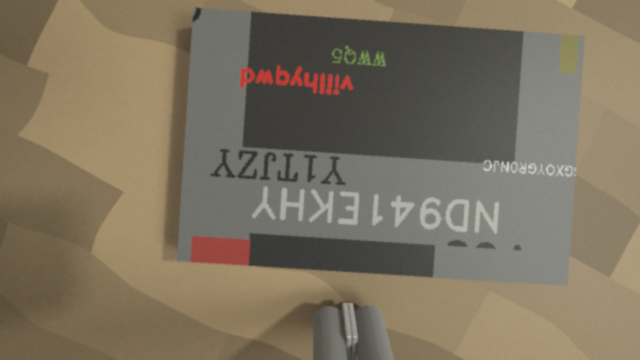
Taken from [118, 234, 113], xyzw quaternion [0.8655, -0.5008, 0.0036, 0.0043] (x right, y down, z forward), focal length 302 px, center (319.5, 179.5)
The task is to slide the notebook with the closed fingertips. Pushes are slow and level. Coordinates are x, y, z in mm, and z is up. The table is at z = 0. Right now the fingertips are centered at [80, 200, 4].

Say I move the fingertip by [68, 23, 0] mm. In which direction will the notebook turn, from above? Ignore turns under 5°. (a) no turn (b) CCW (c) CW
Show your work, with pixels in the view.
The push goes from [347, 316] to [385, 122].
In the view, it goes mostly up.
The center of mass is at [378, 149].
The push's line passes through the center of mass.
Pushing up, through the center of mass, slides it with almost no turn.
Answer: a
